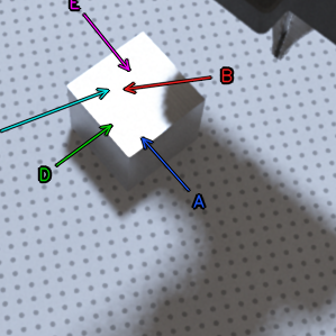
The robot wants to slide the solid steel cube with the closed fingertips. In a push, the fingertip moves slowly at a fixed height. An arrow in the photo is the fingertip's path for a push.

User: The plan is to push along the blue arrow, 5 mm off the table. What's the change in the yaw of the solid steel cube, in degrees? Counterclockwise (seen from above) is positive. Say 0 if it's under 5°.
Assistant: 0
